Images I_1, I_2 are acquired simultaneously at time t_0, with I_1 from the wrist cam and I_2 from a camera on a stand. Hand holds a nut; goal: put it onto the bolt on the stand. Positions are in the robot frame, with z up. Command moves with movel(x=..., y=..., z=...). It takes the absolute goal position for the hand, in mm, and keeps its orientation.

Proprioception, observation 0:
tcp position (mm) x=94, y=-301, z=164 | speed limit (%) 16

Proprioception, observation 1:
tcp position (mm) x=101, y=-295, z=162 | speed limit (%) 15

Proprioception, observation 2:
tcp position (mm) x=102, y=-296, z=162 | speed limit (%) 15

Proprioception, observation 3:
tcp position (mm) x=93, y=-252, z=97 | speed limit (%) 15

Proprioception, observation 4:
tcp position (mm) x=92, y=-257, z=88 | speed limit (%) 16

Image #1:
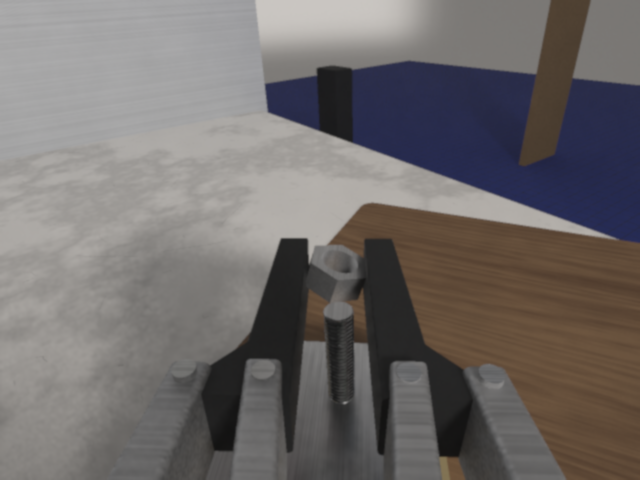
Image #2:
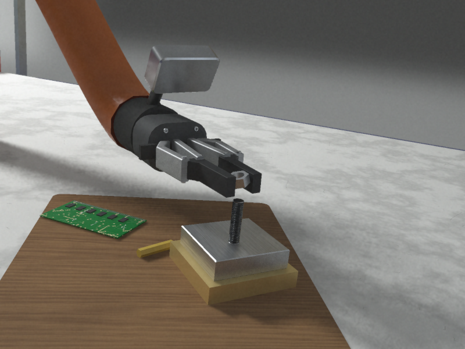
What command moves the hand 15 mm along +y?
movel(x=92, y=-242, z=88)

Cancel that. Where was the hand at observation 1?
x=101, y=-295, z=162

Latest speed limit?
16%

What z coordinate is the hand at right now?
88 mm
